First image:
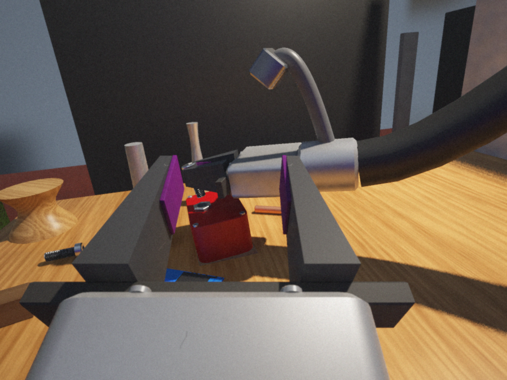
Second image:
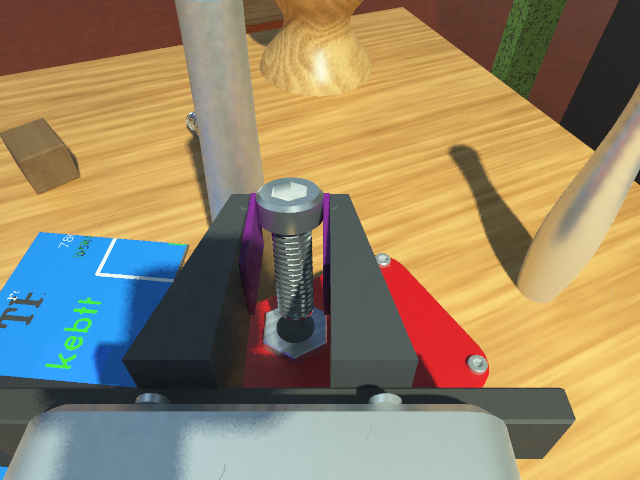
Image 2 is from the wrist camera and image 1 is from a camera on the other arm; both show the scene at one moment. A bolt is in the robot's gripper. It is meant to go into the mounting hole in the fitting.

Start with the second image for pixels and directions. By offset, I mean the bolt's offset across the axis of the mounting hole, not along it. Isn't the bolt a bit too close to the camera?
Yes

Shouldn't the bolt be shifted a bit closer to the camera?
No

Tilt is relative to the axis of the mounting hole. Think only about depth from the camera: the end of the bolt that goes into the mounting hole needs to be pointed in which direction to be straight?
Away from the camera

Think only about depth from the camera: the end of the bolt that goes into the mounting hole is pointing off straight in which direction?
Toward the camera

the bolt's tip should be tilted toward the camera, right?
no
